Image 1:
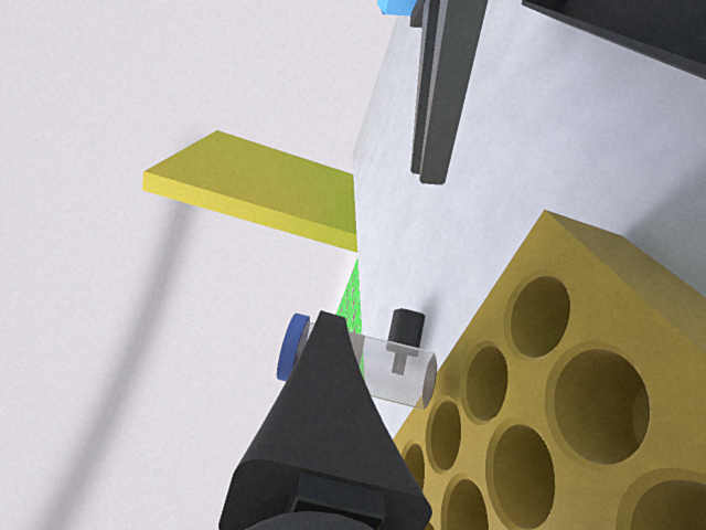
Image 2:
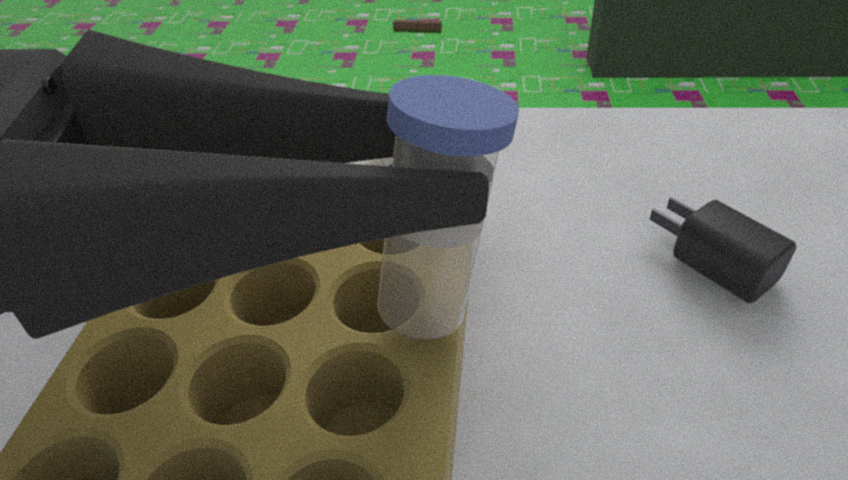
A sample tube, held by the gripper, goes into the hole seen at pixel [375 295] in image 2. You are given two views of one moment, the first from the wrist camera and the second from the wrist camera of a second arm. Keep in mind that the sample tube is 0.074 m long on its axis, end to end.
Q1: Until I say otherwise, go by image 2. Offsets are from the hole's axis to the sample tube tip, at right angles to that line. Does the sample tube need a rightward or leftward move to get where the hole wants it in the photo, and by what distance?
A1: Leftward, 14.7 mm
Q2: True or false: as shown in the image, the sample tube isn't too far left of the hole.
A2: True
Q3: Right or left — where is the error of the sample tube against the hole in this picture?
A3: Right
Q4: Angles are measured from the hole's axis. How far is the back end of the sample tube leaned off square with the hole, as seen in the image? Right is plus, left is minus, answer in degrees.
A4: 10°
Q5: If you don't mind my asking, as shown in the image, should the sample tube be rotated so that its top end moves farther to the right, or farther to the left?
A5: Its top end should move 10° farther to the left.
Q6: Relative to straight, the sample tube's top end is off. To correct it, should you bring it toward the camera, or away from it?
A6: toward
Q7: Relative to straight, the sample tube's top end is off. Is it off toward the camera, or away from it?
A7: away
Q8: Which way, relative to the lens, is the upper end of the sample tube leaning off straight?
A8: Away from the lens
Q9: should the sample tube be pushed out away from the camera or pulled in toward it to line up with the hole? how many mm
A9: pushed out away from the camera, 17.5 mm
